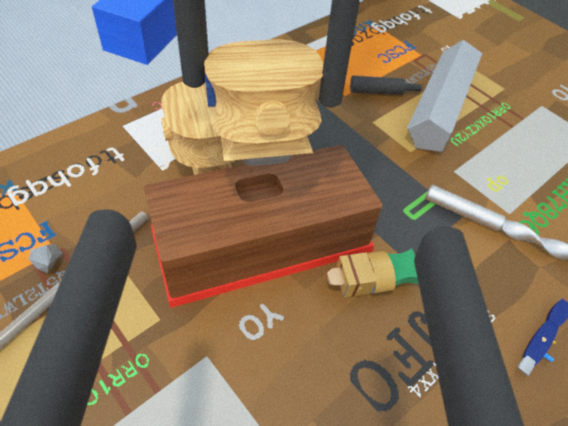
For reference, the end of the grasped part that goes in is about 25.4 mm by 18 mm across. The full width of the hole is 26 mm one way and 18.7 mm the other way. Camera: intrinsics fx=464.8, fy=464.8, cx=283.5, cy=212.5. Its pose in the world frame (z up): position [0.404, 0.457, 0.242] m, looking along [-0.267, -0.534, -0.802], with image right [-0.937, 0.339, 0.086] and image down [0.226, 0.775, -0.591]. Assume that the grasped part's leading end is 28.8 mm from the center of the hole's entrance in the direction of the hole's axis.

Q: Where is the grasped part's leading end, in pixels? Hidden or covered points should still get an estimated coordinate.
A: [265, 154]
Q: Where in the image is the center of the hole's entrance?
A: [259, 187]
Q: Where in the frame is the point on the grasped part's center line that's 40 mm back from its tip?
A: [264, 83]
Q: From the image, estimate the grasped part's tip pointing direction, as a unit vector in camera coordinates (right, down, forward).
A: [-0.01, 0.73, 0.68]
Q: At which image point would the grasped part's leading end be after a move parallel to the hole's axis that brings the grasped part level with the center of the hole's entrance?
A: [264, 192]
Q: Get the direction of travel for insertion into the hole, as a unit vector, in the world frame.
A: [0.00, 0.09, -1.00]
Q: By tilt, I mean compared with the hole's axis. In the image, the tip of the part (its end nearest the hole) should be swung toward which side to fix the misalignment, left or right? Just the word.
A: left
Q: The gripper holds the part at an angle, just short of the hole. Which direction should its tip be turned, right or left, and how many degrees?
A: Left, 3 degrees
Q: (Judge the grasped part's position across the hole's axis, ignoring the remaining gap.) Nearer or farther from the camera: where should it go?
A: farther
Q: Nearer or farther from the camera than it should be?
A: nearer
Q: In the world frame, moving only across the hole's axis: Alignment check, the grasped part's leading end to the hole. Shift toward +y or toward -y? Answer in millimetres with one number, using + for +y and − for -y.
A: -4.8
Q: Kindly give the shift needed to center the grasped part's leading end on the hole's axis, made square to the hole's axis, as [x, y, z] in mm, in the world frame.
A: [1.5, -4.8, -0.4]
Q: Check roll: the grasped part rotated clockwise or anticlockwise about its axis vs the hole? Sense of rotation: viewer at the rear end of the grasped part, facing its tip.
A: clockwise
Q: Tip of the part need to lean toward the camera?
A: No
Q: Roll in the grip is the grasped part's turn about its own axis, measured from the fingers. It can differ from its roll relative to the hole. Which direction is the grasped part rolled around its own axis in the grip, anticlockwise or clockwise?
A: anticlockwise
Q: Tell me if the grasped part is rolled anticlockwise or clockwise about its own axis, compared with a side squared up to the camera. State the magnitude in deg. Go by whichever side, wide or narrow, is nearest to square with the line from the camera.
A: anticlockwise, 7°
